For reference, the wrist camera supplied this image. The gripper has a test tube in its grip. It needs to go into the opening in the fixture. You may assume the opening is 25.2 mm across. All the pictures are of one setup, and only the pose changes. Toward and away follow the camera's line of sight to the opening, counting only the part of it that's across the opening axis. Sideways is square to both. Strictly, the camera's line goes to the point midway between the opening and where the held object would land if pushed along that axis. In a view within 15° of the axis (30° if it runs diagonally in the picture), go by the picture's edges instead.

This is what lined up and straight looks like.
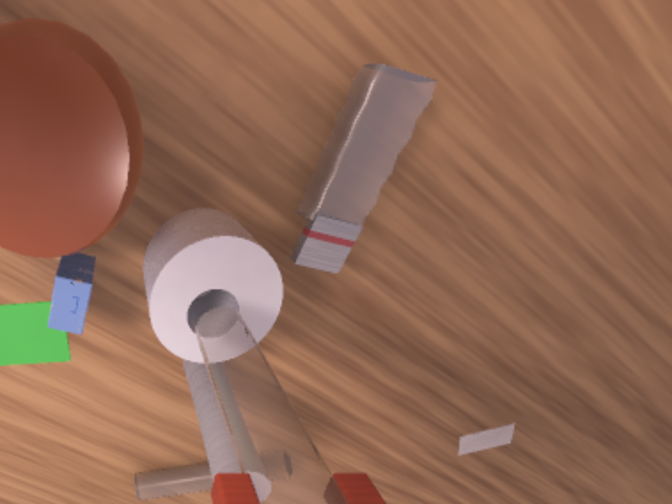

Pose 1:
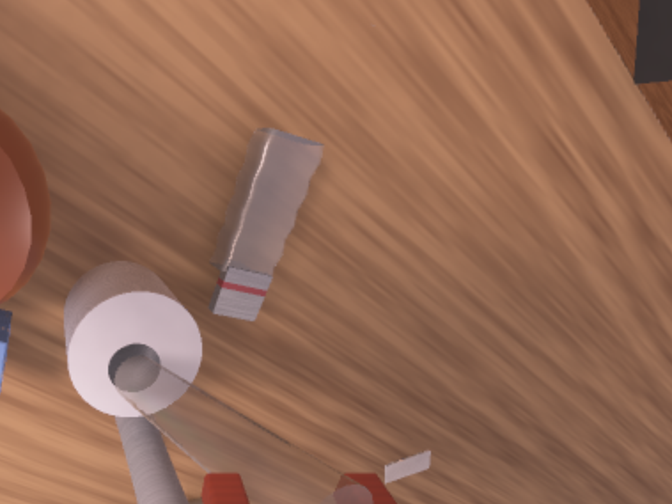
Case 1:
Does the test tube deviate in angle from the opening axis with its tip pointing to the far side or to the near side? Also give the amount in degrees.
3 degrees to the far side
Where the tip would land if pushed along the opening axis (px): (134, 374)

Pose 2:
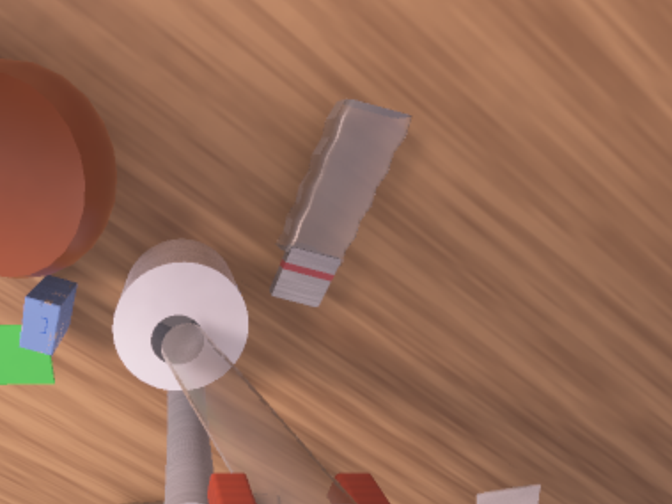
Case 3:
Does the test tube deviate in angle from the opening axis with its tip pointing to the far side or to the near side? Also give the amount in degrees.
2 degrees to the near side
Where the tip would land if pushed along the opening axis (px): (183, 340)

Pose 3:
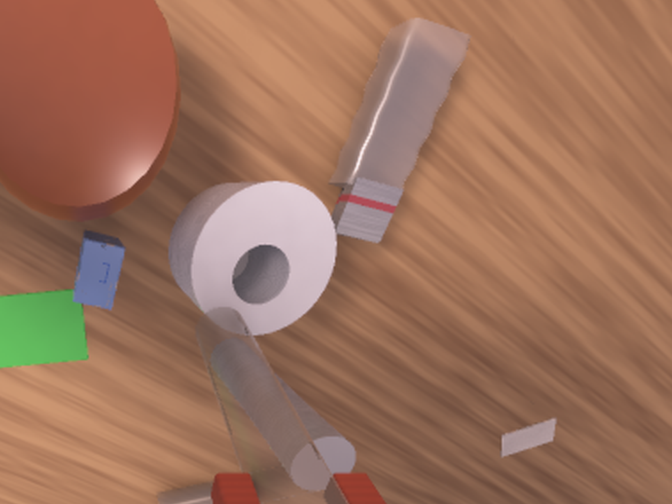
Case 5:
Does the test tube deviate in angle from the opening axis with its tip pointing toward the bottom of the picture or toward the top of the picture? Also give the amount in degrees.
9 degrees up
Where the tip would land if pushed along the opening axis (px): (218, 327)

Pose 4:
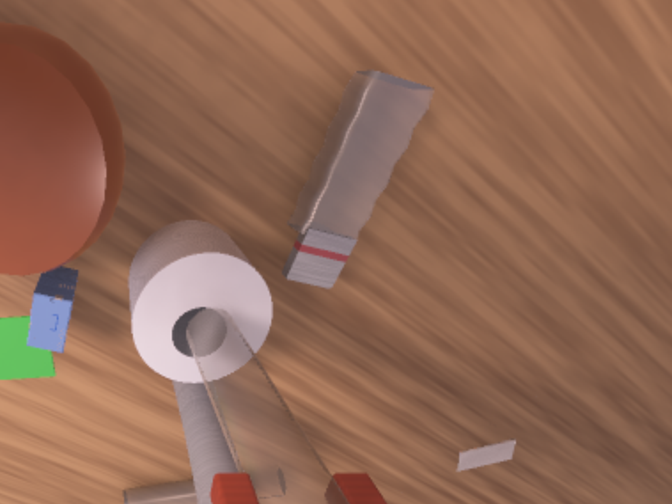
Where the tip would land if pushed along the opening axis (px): (209, 329)

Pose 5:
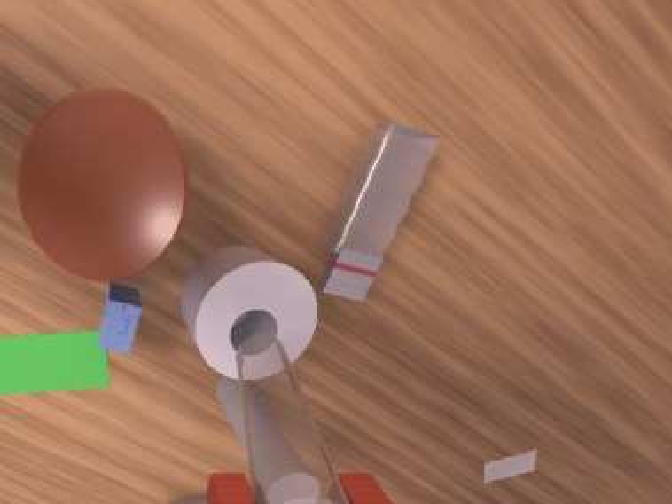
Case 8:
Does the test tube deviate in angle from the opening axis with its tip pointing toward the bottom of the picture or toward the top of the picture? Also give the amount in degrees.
1 degree up
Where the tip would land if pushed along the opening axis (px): (243, 335)

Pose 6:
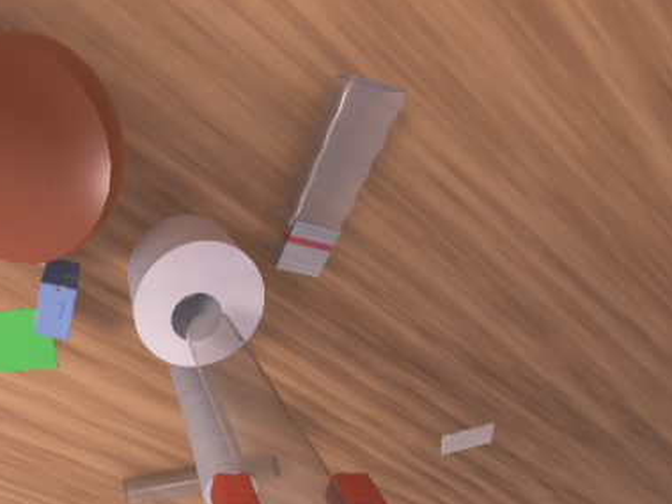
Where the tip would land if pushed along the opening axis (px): (202, 317)
